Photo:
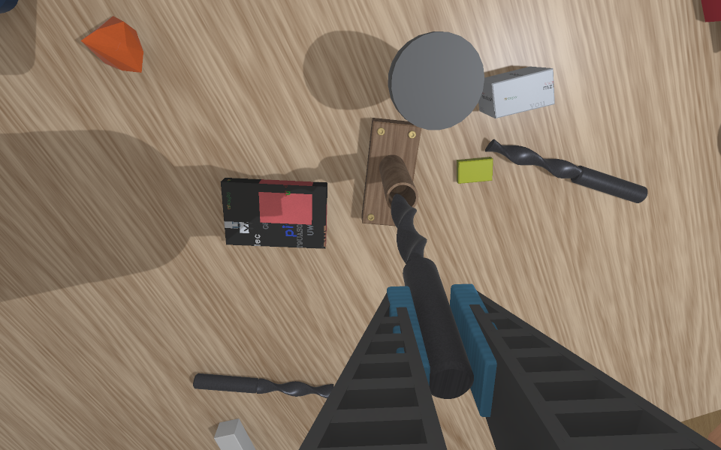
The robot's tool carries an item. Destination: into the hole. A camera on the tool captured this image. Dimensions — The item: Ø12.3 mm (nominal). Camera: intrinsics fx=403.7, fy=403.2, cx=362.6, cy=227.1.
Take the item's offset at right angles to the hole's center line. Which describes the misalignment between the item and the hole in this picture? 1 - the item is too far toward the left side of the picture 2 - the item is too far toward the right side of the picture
1
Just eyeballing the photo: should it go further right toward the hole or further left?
It should go further right.
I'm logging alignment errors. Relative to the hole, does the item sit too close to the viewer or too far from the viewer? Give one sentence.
It sits too far from the viewer.
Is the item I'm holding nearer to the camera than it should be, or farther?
It's farther than it should be.
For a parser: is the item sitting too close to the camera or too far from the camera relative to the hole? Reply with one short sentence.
It is too far from the camera.
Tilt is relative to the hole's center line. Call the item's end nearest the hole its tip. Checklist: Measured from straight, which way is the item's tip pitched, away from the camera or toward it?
The tip is pitched 1.6° toward the camera.
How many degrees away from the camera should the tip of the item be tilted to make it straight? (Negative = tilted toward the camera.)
1.6°
